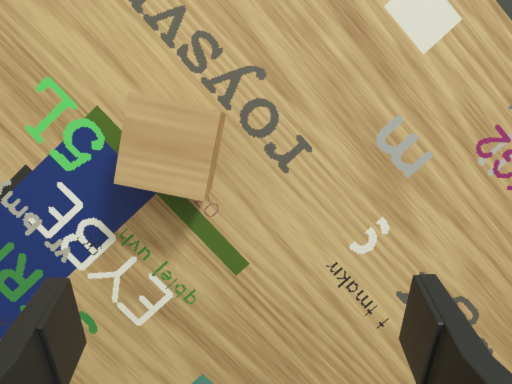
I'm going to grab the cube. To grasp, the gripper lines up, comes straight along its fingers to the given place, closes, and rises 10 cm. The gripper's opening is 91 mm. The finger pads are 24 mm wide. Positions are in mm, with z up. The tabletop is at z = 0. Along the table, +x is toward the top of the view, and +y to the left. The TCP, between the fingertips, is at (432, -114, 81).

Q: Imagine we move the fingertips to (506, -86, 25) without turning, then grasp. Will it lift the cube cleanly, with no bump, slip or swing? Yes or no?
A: No

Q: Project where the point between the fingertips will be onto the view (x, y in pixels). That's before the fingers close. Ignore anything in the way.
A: (170, 62)
